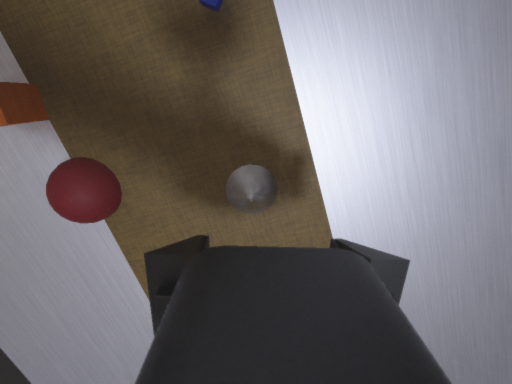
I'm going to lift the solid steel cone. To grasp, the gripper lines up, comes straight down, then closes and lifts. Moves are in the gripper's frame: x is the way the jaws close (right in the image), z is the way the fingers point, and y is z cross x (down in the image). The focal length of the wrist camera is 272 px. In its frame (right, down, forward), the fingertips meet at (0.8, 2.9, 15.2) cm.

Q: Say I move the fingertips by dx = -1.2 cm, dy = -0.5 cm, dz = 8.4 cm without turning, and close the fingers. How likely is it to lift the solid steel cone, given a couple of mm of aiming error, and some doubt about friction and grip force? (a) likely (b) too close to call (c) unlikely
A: c

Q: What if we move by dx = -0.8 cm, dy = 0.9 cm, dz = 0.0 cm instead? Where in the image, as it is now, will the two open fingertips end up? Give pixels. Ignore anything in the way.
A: (196, 256) and (314, 259)

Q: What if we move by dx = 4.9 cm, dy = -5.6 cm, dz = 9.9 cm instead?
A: (285, 124) and (365, 127)

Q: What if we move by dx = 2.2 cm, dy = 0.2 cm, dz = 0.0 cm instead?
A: (248, 246) and (367, 249)

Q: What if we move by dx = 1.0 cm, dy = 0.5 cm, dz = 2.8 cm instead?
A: (231, 227) and (332, 230)

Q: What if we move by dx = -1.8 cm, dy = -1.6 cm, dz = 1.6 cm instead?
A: (181, 204) and (295, 208)

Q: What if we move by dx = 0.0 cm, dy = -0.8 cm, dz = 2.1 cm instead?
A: (214, 214) and (322, 217)

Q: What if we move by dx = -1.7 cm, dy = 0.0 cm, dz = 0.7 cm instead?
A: (181, 236) and (296, 239)

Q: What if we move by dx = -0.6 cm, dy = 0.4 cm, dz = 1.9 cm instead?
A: (205, 232) and (312, 235)
